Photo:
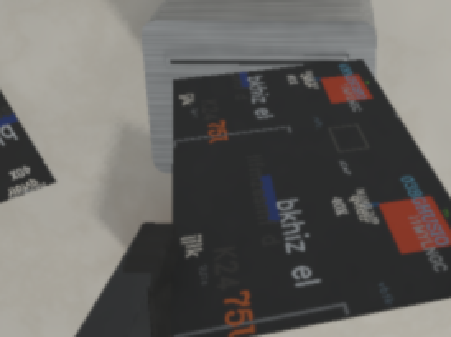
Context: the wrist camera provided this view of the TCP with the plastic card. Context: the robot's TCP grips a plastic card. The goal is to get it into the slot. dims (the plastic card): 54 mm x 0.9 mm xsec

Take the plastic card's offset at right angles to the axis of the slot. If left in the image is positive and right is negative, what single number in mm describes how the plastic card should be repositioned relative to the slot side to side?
+5 mm
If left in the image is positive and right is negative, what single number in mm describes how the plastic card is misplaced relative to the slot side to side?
-5 mm
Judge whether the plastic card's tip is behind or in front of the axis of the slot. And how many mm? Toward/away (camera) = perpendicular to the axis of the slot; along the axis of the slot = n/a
8 mm in front
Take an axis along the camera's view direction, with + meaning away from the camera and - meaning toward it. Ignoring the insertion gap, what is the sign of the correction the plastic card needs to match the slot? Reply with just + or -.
+
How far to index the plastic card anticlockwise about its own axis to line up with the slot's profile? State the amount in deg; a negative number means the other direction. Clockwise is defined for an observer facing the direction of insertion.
0
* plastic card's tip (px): (270, 69)
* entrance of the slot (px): (256, 62)
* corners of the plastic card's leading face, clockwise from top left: (178, 78), (358, 59), (357, 61), (178, 81)
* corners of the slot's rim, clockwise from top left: (172, 59), (341, 60), (341, 64), (172, 64)
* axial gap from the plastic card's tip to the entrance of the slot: 18 mm
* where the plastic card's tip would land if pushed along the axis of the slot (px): (276, 43)
